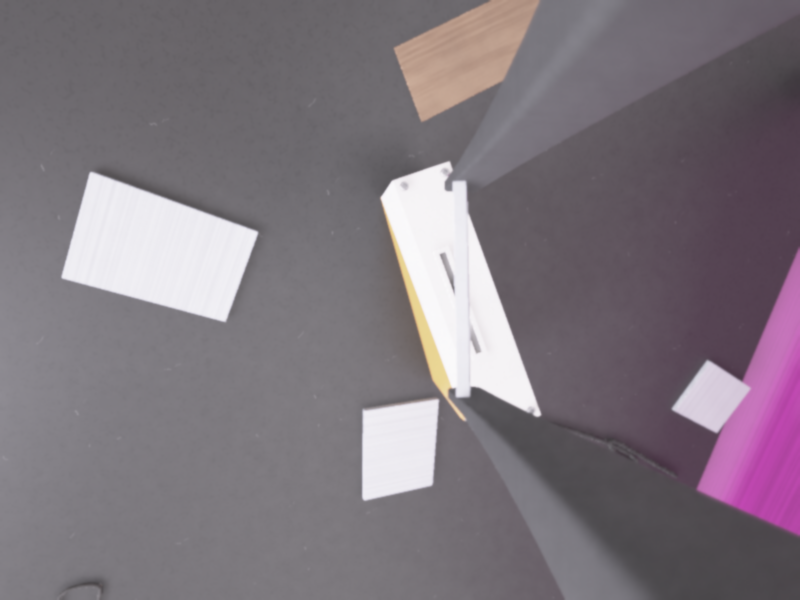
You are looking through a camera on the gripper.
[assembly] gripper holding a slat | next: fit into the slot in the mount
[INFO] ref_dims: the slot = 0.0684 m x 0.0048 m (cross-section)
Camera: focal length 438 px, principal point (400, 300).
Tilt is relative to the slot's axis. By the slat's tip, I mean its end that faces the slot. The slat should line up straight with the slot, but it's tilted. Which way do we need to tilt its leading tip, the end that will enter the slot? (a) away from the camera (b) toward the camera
b
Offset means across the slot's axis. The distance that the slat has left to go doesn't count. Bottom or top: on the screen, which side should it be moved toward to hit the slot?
bottom
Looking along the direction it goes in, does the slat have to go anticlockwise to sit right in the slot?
Yes
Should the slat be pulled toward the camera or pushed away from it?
pushed
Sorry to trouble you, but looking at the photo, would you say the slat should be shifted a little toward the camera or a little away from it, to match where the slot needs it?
away
